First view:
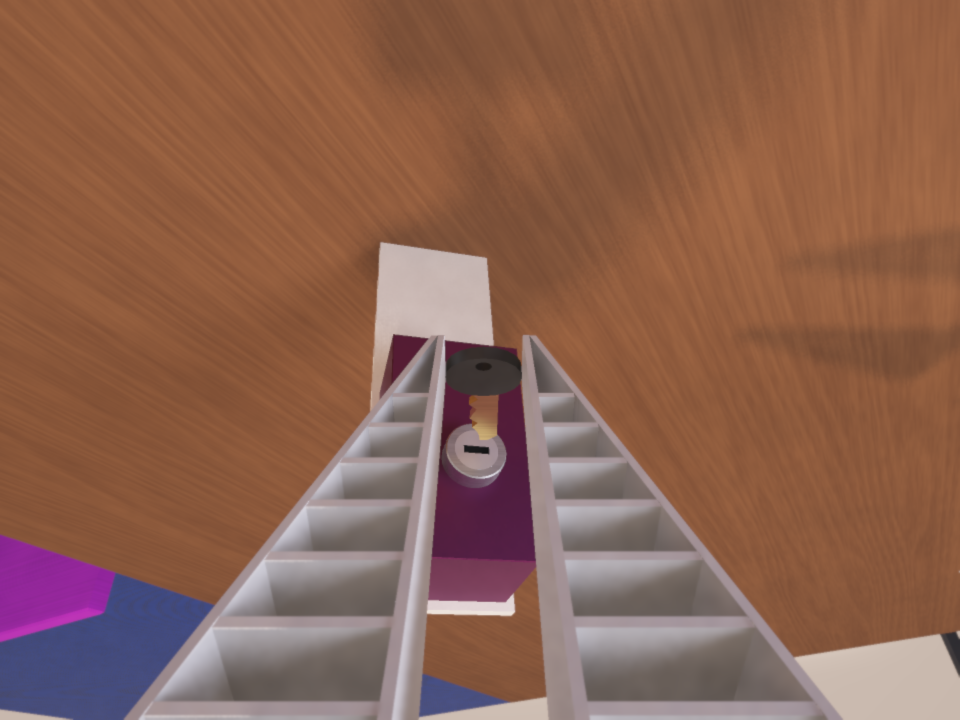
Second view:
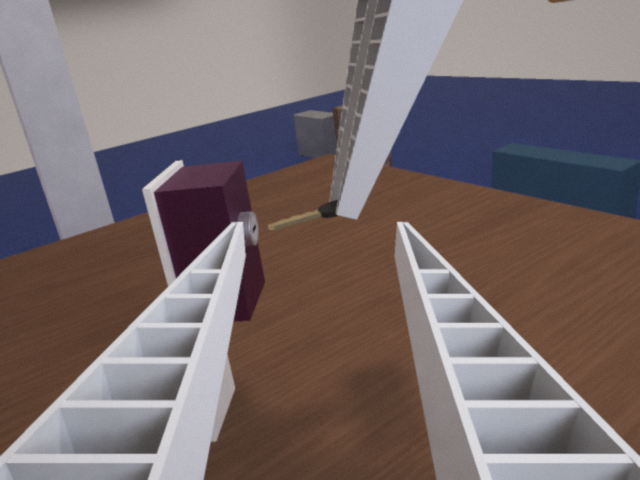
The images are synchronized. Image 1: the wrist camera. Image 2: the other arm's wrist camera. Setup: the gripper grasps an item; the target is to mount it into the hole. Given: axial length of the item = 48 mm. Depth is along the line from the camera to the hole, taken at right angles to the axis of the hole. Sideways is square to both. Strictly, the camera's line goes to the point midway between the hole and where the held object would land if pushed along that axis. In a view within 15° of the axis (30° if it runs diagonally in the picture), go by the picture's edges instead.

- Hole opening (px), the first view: (476, 449)
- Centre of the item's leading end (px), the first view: (483, 436)
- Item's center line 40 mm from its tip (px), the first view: (483, 369)
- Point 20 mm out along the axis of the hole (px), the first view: (493, 415)
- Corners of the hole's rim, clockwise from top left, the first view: (463, 445), (489, 447), (489, 454), (463, 452)
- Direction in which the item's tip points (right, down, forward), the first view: [0.00, 0.52, 0.86]
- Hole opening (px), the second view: (254, 228)
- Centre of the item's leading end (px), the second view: (268, 227)
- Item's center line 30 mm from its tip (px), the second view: (320, 212)
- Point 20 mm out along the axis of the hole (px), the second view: (289, 225)
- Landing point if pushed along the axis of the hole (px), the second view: (254, 228)
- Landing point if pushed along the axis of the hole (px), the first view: (477, 449)

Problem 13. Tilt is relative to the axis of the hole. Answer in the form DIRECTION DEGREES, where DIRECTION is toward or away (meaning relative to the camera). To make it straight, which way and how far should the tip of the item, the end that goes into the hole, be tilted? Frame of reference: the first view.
toward 12

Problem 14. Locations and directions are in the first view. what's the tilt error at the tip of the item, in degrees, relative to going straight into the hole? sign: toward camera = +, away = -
-12°

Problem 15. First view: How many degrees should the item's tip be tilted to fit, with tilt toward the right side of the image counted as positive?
-10°
